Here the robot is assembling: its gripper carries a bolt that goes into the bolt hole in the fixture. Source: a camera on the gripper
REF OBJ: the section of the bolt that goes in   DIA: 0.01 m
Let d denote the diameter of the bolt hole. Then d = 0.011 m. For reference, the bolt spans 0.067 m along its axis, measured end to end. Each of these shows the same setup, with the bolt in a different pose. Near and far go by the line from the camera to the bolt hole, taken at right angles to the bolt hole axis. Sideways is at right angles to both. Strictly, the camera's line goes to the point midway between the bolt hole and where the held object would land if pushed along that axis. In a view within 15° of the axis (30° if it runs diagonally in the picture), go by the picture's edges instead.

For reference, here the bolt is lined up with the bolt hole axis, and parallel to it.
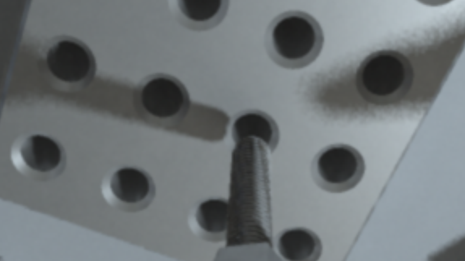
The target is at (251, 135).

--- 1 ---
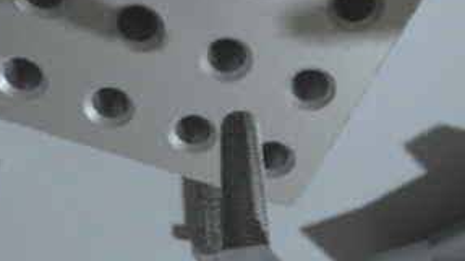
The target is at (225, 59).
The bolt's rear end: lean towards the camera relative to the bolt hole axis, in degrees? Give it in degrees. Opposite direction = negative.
7
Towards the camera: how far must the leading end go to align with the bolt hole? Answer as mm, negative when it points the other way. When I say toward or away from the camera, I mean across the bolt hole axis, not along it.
0
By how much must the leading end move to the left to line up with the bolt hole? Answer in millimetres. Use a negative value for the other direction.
4

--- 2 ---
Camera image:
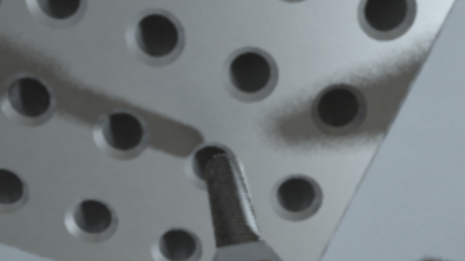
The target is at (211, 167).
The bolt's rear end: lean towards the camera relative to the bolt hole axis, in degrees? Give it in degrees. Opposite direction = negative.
4
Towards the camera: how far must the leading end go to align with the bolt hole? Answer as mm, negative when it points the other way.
-5
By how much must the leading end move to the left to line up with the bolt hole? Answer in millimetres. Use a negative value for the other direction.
3

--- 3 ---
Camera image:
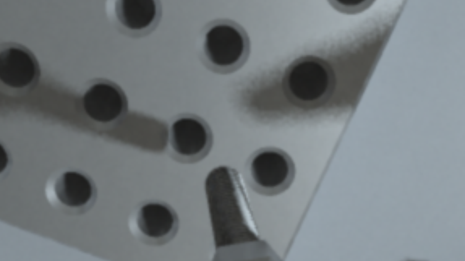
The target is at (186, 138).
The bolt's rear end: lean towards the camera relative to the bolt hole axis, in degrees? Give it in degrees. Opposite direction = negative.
2
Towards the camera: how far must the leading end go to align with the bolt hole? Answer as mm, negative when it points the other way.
2
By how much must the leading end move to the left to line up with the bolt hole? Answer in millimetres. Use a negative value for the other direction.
12

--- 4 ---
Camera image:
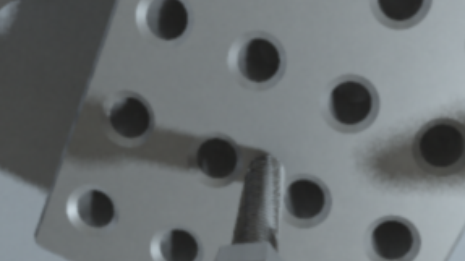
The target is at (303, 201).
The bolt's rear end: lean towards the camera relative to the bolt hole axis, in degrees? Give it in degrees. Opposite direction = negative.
-4
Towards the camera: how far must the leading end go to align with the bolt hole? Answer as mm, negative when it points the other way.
-3
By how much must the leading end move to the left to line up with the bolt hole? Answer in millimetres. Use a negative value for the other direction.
-12

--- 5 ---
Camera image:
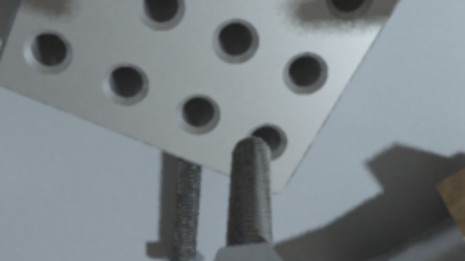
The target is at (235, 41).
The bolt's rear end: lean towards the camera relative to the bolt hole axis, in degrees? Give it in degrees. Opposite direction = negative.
6
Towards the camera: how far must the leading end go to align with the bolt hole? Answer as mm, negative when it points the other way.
6
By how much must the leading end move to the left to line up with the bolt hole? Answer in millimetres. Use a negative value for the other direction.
-2

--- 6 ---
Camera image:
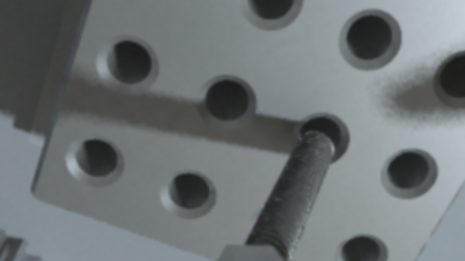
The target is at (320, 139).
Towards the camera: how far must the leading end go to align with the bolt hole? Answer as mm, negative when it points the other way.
1
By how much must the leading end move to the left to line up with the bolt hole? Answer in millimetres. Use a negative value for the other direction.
-2

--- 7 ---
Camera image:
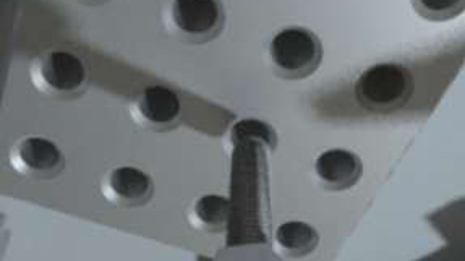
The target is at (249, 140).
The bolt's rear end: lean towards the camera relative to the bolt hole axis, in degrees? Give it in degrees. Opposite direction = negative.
12
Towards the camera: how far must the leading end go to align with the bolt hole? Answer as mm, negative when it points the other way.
-3
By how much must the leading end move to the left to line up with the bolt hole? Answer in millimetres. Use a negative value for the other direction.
1
